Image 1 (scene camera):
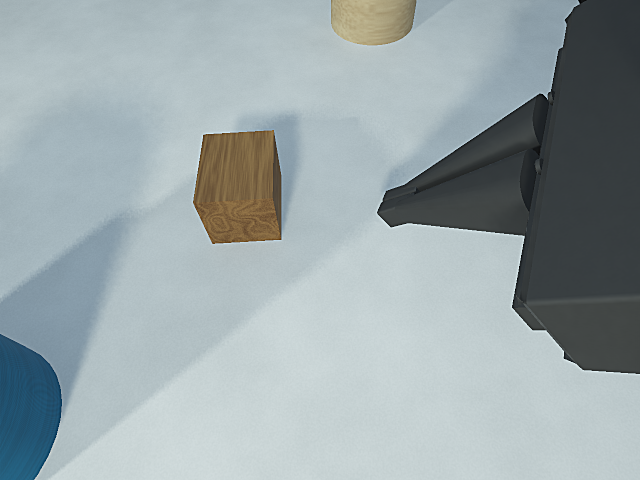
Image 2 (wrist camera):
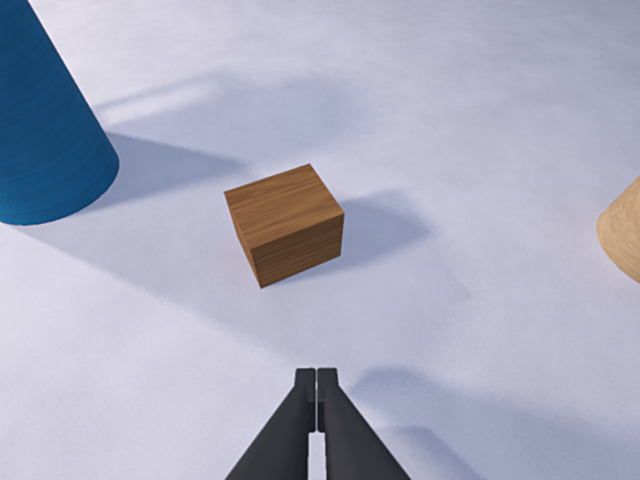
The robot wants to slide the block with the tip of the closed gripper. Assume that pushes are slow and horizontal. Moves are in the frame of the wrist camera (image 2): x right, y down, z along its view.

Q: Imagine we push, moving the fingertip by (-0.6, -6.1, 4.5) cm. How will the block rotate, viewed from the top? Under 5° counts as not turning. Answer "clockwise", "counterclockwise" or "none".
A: counterclockwise

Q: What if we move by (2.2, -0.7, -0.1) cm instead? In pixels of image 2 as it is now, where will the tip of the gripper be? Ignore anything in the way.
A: (376, 363)

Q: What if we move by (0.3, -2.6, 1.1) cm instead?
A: (324, 304)
